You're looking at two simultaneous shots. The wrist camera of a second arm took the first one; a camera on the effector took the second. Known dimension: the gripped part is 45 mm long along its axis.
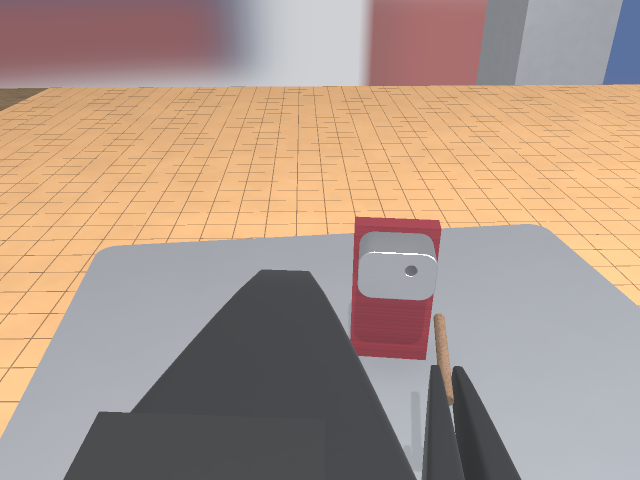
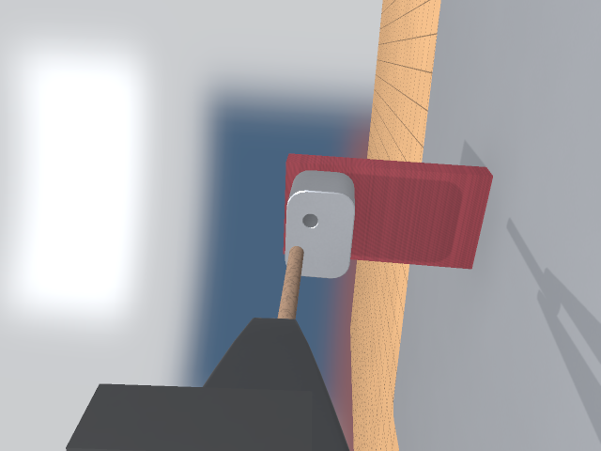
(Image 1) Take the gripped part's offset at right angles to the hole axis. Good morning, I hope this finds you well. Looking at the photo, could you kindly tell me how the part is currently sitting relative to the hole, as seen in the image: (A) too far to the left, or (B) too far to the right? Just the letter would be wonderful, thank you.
B

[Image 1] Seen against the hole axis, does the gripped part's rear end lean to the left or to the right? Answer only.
left
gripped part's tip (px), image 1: (439,317)
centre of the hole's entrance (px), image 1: (411,271)
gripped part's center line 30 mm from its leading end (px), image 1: (444,369)
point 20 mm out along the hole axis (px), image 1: (413,294)
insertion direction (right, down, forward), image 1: [0.10, -0.46, 0.88]
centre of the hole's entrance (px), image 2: (310,221)
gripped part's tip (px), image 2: (296,252)
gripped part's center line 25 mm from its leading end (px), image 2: (288,306)
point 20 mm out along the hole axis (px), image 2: (306,247)
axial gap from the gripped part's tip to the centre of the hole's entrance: 38.5 mm
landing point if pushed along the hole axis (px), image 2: (306,199)
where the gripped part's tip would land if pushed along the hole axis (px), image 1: (430,268)
